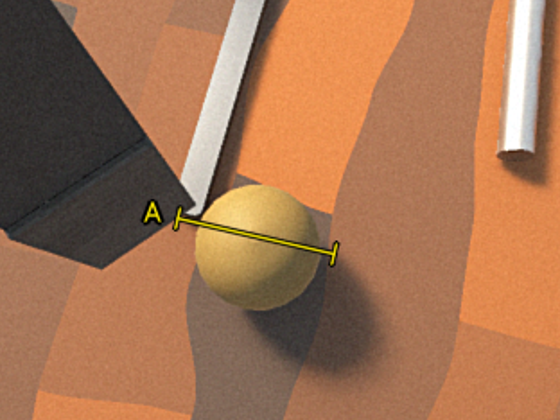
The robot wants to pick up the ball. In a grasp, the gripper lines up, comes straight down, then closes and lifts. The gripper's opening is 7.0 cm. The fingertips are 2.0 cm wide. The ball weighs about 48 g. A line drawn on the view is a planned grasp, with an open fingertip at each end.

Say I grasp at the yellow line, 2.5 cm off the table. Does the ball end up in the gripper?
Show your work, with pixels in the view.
Open fingertips: (177, 218) and (334, 254)
Way in: clear.
The fingers overlap it by 2.8 cm from their tips.
Width at the pads: 5.3 cm
Once gripped, the pads press on it head-on.
Weight: about 48 g
Center of mass: (258, 247), 0.5 cm horizontally from the middle of where it's gripped
The pads can hold that.
Answer: Yes
